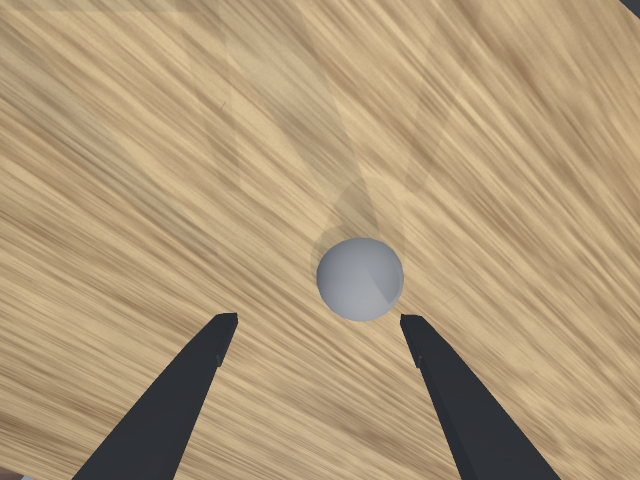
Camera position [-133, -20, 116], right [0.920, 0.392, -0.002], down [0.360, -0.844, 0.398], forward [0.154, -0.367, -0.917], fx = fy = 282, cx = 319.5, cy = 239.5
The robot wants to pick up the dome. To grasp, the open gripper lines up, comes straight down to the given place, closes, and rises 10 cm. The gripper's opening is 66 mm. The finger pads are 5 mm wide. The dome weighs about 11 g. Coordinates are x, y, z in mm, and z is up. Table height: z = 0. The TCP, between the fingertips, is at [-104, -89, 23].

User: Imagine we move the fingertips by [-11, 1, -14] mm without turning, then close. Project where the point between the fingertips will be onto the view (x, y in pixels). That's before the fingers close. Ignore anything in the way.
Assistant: [297, 289]

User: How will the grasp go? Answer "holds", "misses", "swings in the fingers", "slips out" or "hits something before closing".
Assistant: hits something before closing

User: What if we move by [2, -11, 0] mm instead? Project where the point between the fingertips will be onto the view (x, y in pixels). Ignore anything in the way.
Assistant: [313, 339]

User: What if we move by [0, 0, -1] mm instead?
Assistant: [318, 316]

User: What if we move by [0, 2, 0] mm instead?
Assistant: [321, 313]
